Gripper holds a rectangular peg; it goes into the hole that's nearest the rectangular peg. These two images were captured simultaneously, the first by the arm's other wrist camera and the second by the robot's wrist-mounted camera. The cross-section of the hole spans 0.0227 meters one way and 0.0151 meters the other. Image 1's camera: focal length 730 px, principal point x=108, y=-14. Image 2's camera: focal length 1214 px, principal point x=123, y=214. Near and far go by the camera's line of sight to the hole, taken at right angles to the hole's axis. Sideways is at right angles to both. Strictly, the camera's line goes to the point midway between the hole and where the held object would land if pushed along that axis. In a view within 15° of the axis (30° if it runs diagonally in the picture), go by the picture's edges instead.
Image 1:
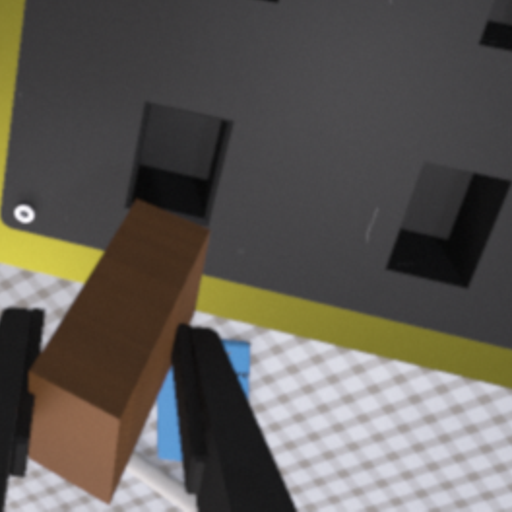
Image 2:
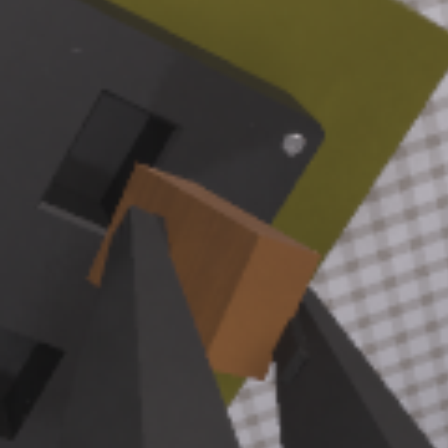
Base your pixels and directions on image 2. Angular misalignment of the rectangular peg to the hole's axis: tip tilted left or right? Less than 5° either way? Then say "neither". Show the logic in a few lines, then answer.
Tip at x=141, y=230
30 mm back along its center line: x=253, y=305
If it were straight, that would be at x=189, y=324
The difference has a component of 66.4 px right
At about 7.2 px/mm, that's 66.4 / 7.2 = 9.2 mm
Its back end leans asin(9.2 / 30) = 18° that way, so its tip points left
Answer: Left
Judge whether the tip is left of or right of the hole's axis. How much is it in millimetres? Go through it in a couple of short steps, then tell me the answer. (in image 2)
Tip at x=141, y=230, hole at x=110, y=167
Gap along the axis ≈ 26.5 mm
Pushed straight in, it lands at x=108, y=166
Its miss has a component of 0.9 px left
Scale that way ≈ 5.59 px/mm
Offset = 0.9 / 5.59 = 0.2 mm
Answer: Left, 0.2 mm
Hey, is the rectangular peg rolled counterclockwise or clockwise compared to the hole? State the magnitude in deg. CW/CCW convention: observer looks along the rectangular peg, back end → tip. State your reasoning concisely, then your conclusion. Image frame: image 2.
Across its tip, its midline runs from x=117, y=286 to x=166, y=173
Matched to the hole, that would run from x=115, y=286 to x=167, y=173
So it's rolled about 2° counterclockwise
Answer: Counterclockwise, 2°
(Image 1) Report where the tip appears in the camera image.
x=166, y=258
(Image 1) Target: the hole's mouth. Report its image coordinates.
x=177, y=165
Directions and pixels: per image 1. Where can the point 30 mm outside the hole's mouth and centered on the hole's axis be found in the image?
x=162, y=272
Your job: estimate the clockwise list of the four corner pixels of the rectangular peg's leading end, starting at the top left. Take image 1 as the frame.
x=136, y=199, x=210, y=229, x=194, y=313, x=127, y=282
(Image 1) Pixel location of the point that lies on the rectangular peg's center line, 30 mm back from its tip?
x=77, y=427
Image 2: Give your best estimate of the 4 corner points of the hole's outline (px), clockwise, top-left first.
x=104, y=95, x=177, y=130, x=115, y=234, x=43, y=203
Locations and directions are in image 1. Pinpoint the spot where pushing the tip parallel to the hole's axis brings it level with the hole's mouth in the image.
x=178, y=166
